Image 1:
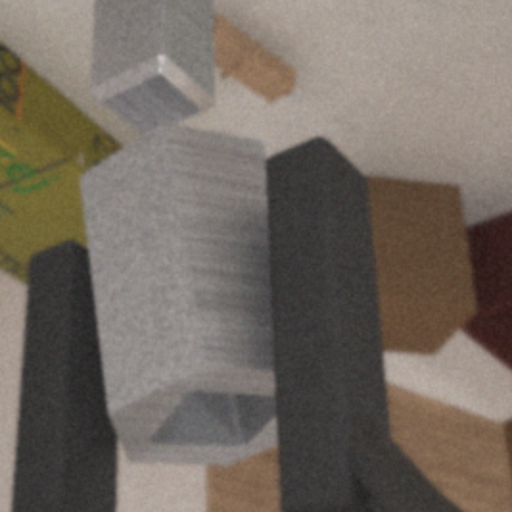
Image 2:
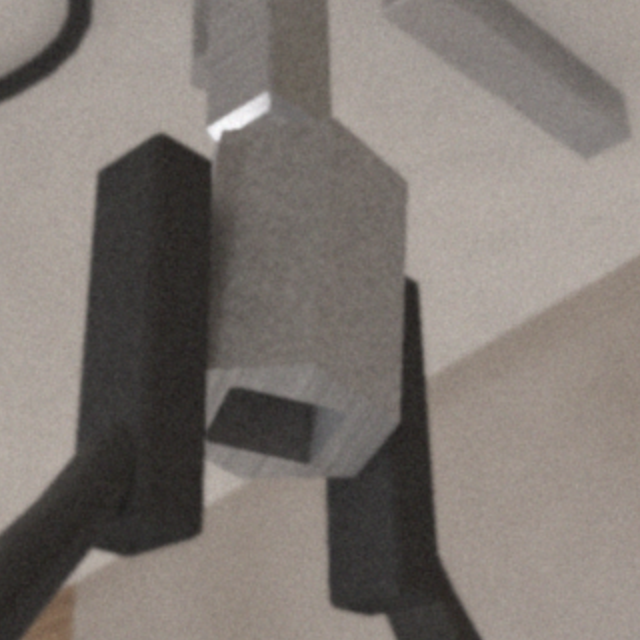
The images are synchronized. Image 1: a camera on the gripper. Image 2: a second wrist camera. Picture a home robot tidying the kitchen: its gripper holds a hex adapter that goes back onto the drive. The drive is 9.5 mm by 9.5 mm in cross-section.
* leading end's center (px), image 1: [177, 188]
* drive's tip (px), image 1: [153, 106]
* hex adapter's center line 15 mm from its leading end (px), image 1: [199, 314]
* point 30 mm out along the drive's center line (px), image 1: [149, 378]
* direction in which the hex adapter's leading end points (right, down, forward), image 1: [-0.15, -0.85, 0.50]
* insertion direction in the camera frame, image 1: [-0.01, -0.90, 0.44]
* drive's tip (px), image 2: [269, 141]
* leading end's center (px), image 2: [299, 189]
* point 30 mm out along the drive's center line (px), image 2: [269, 416]
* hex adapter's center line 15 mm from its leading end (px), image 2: [285, 317]
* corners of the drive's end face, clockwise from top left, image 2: [213, 140], [270, 105], [324, 142], [268, 173]
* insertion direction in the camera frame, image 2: [-0.01, -0.90, 0.44]
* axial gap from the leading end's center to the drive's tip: 7.8 mm
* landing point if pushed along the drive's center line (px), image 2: [298, 123]
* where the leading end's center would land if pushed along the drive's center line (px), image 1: [177, 126]
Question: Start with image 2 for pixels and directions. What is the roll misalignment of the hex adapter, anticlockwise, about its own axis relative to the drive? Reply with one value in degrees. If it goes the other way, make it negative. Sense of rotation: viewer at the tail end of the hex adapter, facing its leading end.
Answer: 30.2
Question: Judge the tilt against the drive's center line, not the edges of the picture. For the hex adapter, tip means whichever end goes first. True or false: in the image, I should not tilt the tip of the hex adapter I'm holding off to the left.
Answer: False
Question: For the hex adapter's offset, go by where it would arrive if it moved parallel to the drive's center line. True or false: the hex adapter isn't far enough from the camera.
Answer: True
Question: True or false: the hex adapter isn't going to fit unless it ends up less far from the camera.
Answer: False
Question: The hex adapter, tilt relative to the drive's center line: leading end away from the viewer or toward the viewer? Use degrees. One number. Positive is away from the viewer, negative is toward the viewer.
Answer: 7.7
